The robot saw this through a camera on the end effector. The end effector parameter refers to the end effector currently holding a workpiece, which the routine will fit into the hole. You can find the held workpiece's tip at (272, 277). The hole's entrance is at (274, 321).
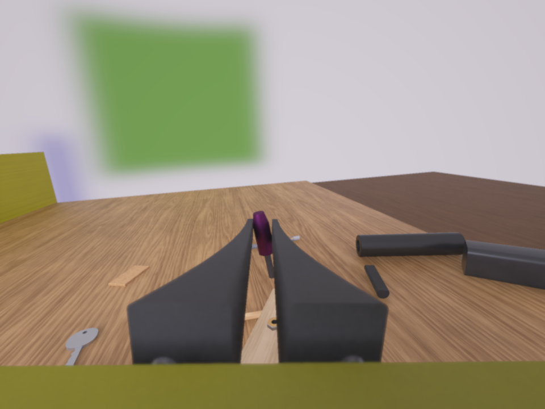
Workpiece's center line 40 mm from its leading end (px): (259, 218)
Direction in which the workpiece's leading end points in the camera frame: [0.18, 0.94, 0.28]
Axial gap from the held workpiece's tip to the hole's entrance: 36.6 mm
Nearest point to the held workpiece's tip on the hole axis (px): (271, 273)
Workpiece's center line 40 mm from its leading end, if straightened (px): (268, 216)
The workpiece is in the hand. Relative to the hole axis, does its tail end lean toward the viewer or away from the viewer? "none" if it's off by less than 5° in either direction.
none
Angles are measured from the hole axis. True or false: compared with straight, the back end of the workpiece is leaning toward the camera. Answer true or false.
true
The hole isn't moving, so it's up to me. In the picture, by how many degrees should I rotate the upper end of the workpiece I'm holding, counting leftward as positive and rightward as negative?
-8°
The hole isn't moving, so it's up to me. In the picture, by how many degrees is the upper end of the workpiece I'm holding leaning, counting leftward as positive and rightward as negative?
8°
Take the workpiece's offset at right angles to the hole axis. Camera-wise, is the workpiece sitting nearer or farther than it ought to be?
nearer
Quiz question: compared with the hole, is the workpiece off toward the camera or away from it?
Toward it
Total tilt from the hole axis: 8°
